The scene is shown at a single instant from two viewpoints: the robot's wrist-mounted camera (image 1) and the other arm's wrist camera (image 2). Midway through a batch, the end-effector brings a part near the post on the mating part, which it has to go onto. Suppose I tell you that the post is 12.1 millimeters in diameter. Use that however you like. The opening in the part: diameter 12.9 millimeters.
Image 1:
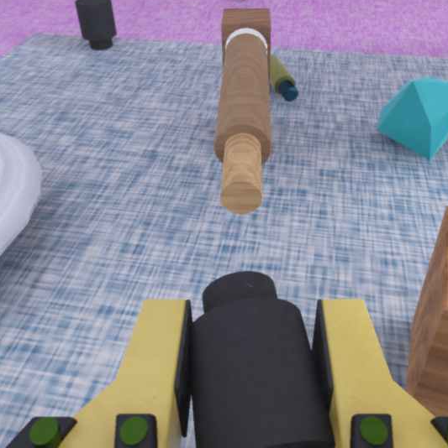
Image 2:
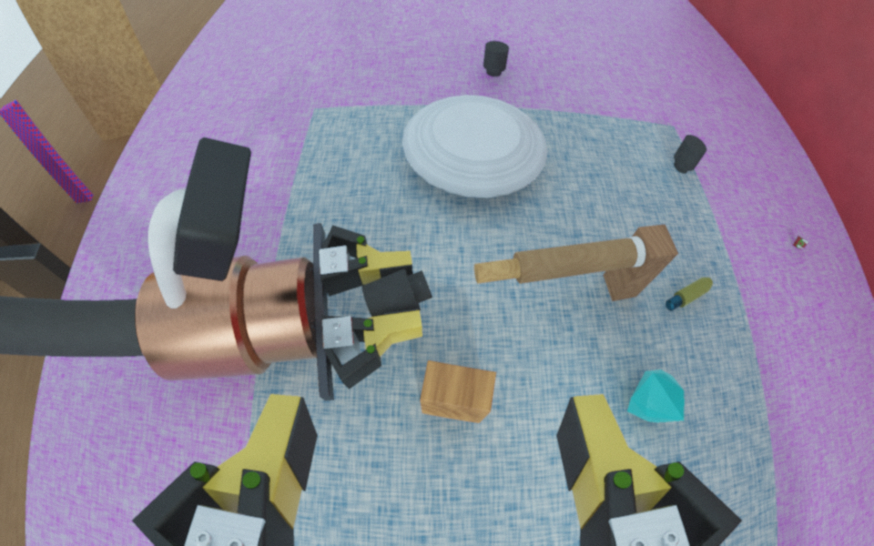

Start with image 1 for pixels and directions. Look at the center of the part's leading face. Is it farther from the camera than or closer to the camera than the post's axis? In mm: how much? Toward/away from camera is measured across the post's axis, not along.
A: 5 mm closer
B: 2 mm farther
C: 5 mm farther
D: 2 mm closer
C
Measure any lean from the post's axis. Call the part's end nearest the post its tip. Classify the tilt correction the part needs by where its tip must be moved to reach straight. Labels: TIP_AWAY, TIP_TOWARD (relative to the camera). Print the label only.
TIP_AWAY
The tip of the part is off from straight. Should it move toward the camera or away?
away
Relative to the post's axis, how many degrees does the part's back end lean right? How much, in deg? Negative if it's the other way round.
11
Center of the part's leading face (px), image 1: [238, 291]
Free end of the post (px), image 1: [241, 198]
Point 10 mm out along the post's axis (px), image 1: [240, 222]
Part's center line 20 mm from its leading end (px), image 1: [253, 374]
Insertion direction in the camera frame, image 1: [0.00, -0.56, 0.83]
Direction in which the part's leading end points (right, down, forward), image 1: [-0.18, -0.67, 0.72]
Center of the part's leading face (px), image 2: [427, 283]
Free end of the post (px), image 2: [476, 273]
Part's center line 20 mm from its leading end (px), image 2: [396, 295]
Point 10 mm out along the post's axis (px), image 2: [459, 275]
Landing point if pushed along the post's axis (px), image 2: [475, 277]
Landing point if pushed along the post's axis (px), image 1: [241, 210]
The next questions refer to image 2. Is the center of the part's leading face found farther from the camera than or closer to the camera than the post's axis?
Farther
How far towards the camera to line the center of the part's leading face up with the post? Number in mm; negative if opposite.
4
